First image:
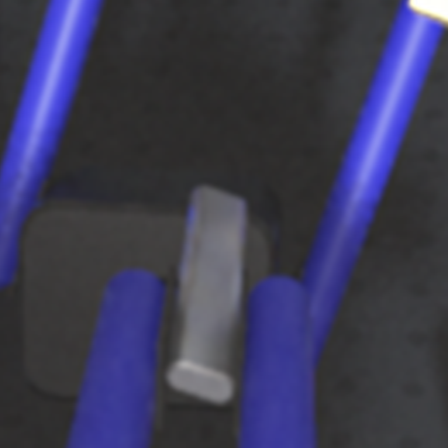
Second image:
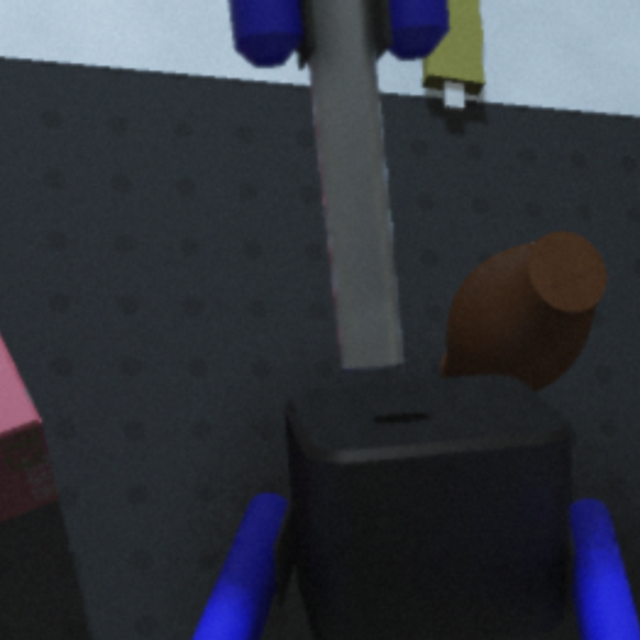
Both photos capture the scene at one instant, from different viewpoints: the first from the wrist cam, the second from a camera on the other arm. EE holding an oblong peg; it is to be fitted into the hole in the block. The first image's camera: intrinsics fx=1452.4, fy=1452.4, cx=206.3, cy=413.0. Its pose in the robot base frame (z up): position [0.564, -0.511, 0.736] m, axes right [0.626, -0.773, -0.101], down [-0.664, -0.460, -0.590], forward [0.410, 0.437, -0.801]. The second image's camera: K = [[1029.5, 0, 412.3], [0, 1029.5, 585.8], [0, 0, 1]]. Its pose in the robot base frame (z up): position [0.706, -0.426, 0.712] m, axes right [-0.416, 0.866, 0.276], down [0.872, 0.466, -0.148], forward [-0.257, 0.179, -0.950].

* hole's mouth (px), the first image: (172, 290)
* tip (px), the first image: (218, 202)
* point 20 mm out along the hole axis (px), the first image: (157, 331)
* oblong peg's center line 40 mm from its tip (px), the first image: (203, 356)
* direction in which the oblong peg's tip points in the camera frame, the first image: [0.05, -0.51, 0.86]
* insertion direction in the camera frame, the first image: [0.07, -0.33, 0.94]
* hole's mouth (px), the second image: (400, 418)
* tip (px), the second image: (372, 368)
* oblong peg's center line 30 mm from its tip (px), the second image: (343, 73)
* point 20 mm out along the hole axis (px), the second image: (397, 258)
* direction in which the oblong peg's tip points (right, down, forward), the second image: [0.09, 0.95, 0.28]
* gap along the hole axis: 10.9 mm
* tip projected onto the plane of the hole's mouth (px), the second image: (375, 461)
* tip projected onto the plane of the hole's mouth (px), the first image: (224, 187)

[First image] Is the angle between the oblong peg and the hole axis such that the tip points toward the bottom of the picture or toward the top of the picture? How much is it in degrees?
up, 11.7°

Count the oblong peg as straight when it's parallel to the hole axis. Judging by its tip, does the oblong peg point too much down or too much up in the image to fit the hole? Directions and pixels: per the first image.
up

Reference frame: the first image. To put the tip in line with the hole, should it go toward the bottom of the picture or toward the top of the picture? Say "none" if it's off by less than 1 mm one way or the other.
down

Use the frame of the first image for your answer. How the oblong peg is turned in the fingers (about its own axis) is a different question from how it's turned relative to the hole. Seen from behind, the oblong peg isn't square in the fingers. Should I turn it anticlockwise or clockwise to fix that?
anticlockwise

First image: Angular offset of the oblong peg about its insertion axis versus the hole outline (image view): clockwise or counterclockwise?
clockwise
